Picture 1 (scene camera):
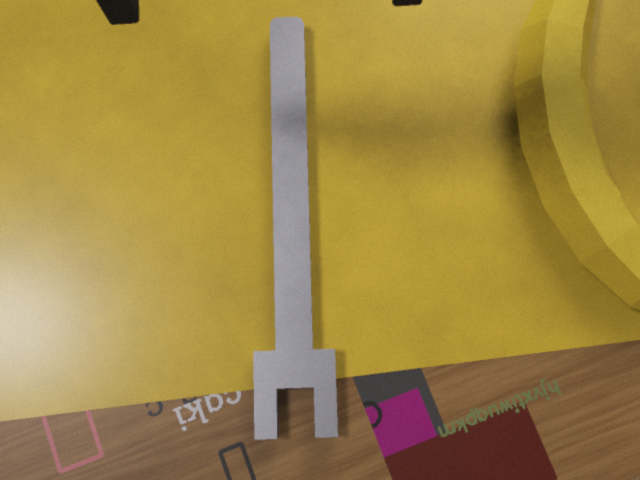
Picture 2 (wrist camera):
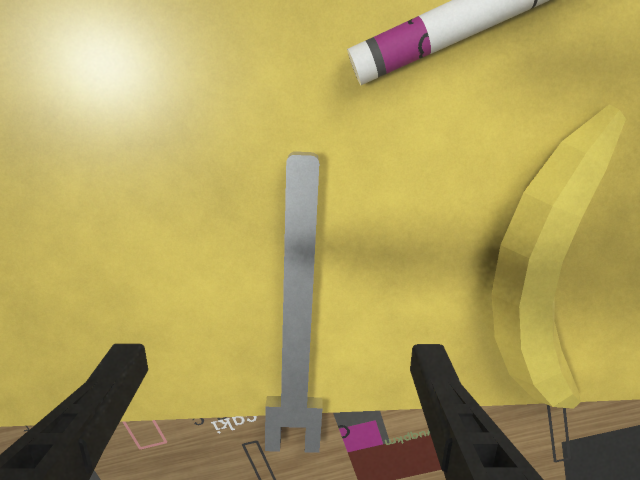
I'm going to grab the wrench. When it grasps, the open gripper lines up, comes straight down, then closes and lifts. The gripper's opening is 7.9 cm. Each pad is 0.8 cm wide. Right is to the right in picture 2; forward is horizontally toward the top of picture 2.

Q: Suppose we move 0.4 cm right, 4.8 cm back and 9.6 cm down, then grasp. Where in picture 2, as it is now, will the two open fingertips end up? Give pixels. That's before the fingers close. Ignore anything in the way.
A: [231, 319] and [374, 320]

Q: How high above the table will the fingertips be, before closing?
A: 0.5 cm

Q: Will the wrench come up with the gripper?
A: Yes

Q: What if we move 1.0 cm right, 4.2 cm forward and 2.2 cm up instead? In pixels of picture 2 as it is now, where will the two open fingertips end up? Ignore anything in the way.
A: [125, 258] and [491, 260]
